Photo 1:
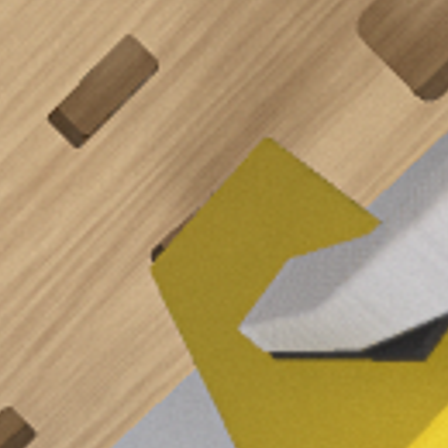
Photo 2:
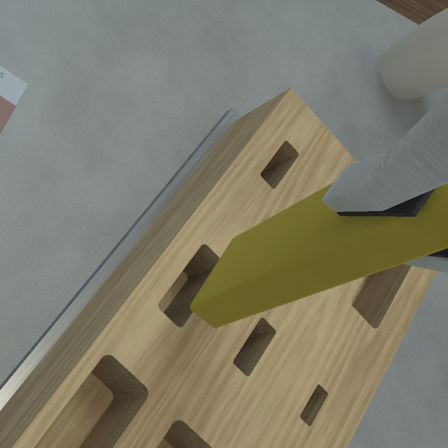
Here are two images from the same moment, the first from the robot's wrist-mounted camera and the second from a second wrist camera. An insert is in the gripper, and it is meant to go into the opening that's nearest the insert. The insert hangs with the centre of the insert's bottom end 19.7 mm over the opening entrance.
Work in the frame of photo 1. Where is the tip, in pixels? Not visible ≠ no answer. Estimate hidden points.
x=230, y=224

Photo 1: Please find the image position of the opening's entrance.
x=230, y=220

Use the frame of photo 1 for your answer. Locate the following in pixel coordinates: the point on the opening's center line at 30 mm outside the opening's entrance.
x=234, y=247

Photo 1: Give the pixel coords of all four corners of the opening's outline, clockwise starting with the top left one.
x=146, y=255, x=269, y=136, x=315, y=184, x=192, y=301

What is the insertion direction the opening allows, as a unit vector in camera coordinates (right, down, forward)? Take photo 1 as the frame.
[0.10, -0.23, 0.97]

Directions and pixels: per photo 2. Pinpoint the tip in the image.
x=224, y=282

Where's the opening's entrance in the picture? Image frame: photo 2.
x=192, y=284

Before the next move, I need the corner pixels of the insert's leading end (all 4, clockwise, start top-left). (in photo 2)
x=234, y=238, x=257, y=257, x=215, y=327, x=190, y=307

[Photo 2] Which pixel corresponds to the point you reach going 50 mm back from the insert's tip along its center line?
x=302, y=246

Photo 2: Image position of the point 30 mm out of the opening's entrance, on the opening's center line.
x=240, y=269

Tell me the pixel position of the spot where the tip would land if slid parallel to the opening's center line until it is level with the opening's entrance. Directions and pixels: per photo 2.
x=194, y=291

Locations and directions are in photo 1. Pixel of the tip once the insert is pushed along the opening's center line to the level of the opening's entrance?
x=228, y=208

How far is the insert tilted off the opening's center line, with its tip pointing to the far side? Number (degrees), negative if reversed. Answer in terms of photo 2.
7

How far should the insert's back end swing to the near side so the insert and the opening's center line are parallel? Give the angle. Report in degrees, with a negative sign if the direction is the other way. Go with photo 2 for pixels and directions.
-7

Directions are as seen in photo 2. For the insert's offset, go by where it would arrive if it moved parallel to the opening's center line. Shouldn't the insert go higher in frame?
Yes

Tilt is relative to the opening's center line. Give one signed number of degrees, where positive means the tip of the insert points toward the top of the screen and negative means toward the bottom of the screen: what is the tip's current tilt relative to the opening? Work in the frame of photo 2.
-4

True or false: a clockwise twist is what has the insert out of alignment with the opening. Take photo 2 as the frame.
False

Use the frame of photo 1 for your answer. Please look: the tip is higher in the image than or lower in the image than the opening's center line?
higher

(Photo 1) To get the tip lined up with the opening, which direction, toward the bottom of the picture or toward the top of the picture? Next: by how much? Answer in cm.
down, 0.22 cm
